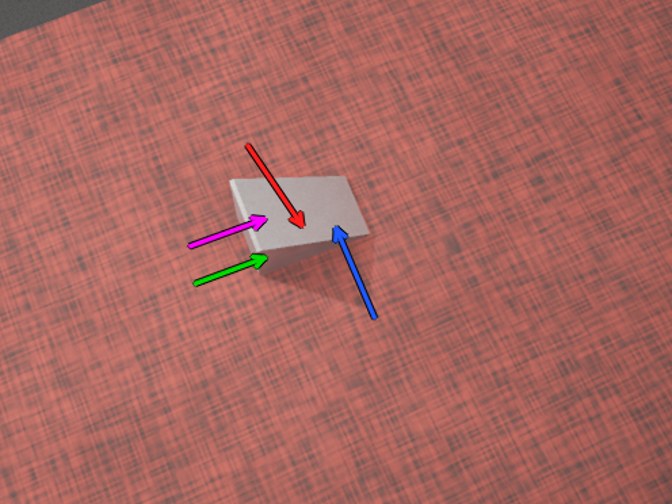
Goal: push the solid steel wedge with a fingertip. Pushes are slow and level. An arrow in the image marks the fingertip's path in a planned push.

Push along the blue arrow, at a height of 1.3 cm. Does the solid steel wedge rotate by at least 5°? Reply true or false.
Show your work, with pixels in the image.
The push goes from (374, 317) to (336, 228).
In the image, it goes mostly up.
The center of mass is at (287, 222).
The push's line passes right of the center of mass.
Pushing up, right of the center of mass, turns it counterclockwise.
Answer: true
